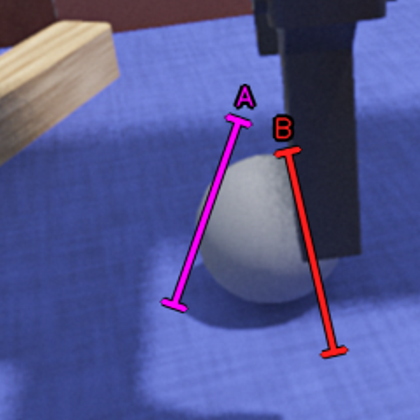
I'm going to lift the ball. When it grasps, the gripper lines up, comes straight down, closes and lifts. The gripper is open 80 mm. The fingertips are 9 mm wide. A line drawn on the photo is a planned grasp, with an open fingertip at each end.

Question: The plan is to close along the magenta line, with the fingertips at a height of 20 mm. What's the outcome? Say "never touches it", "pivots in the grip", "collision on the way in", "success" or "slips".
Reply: slips
